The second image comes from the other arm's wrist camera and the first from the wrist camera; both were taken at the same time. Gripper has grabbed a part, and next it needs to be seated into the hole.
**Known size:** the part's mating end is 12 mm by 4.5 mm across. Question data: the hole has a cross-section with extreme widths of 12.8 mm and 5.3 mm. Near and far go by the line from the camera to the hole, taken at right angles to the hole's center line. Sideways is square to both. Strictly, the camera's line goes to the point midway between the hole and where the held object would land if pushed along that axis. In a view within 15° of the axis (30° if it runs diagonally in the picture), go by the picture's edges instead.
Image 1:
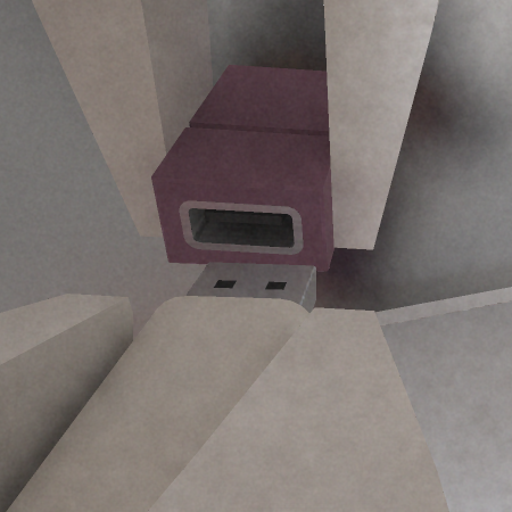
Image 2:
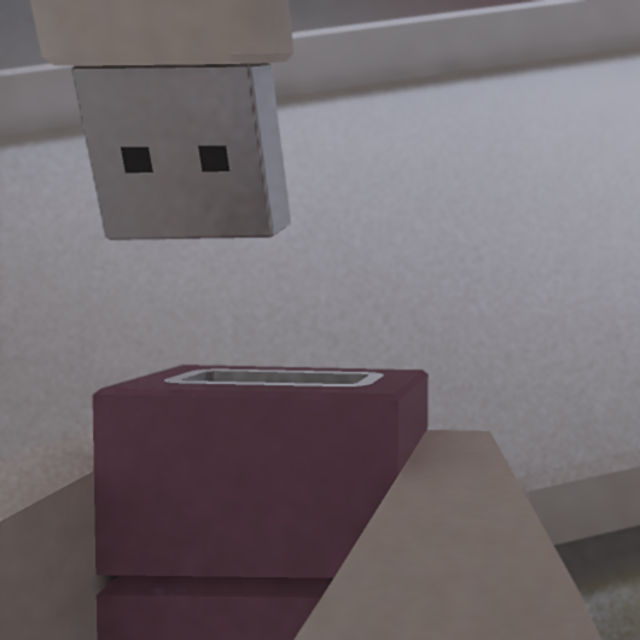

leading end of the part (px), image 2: (201, 232)

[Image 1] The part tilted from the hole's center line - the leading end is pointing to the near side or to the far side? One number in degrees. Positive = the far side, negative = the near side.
+14

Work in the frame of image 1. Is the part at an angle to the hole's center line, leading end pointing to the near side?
no

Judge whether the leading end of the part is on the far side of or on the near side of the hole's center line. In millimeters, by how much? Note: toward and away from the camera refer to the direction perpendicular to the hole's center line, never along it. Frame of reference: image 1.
2.8 mm to the near side

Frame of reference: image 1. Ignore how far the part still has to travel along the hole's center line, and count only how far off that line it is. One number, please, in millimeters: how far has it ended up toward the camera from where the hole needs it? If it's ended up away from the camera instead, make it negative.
+2.8 mm
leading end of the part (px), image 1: (263, 281)
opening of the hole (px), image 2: (278, 377)
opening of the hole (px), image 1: (242, 228)
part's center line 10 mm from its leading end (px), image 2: (179, 93)
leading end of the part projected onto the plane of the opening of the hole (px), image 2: (203, 377)
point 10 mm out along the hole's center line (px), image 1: (218, 278)
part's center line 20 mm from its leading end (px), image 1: (214, 377)
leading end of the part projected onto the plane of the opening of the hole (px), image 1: (284, 225)
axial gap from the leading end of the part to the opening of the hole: 10.8 mm
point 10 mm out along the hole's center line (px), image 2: (278, 246)

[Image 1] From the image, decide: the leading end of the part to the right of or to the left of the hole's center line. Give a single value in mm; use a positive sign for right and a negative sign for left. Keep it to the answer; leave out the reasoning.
+4.6
